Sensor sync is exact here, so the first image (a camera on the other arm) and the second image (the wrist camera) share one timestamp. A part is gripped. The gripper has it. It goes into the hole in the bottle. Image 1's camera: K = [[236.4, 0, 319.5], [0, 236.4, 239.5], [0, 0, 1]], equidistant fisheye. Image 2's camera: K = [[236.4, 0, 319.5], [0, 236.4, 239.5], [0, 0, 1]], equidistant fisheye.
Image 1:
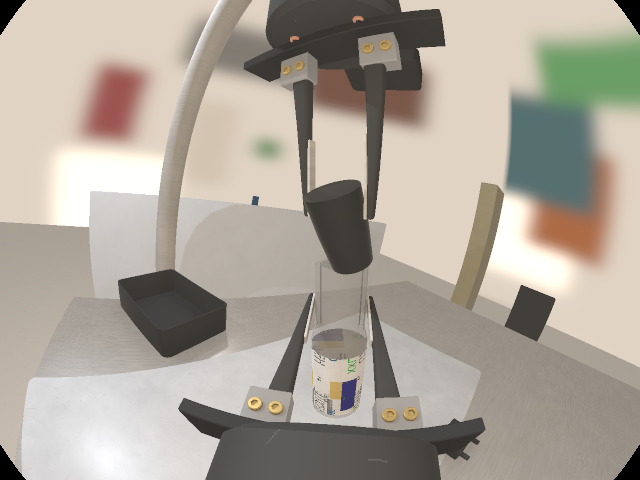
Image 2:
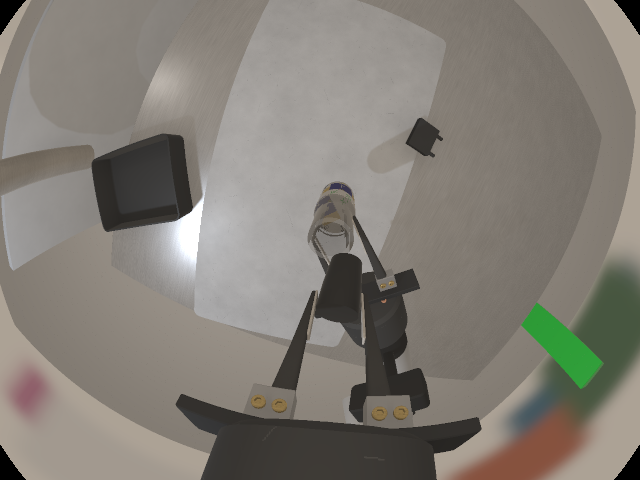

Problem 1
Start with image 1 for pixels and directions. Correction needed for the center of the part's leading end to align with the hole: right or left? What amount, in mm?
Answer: 5.4 mm left
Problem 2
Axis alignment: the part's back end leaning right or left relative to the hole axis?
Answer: Left
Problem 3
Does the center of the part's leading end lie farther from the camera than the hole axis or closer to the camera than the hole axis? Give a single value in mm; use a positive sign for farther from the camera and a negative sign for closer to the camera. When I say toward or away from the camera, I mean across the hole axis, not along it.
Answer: -17.1
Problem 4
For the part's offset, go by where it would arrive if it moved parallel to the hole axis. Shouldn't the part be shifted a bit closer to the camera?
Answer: No
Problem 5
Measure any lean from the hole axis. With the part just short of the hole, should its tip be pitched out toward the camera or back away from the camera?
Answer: Out toward the camera
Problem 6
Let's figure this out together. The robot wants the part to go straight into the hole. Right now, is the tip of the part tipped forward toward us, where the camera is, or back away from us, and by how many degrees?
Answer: Back away from us, 19 degrees.
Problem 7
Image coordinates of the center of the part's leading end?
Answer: (352, 260)
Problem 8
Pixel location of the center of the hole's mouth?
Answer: (341, 263)
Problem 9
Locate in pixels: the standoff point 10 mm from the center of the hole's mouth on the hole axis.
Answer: (342, 246)
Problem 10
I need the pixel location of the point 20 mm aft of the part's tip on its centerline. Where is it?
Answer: (342, 225)
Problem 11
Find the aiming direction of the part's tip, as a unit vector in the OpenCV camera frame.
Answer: [0.29, 0.85, 0.44]
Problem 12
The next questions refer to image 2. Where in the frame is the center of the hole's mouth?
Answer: (330, 239)
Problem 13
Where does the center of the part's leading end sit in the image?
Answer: (346, 263)
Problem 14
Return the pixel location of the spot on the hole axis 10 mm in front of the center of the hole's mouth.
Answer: (329, 246)
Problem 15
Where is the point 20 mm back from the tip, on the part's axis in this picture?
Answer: (341, 288)
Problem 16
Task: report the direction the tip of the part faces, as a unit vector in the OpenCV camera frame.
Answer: [0.22, -0.73, 0.65]
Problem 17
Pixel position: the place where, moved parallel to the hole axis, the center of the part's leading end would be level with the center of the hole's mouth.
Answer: (346, 258)
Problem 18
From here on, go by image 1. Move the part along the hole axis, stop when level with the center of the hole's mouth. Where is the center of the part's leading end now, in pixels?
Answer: (351, 273)
